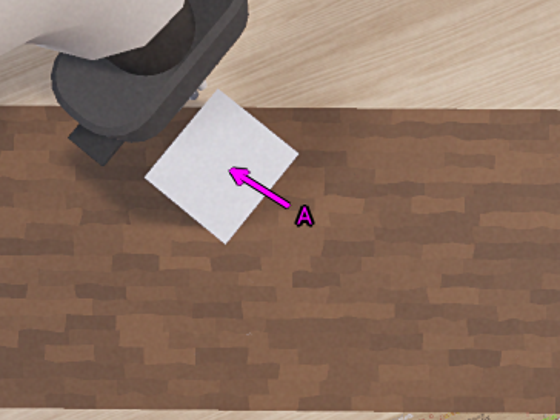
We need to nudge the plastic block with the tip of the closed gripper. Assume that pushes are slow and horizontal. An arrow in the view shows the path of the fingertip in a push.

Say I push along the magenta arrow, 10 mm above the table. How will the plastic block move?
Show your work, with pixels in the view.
The push goes from (287, 205) to (232, 171).
In the view, it goes mostly left.
The center of mass is at (225, 167).
The push's line passes through the center of mass.
Pushing left, through the center of mass, slides it with almost no turn.
Answer: It slides along with almost no turn.
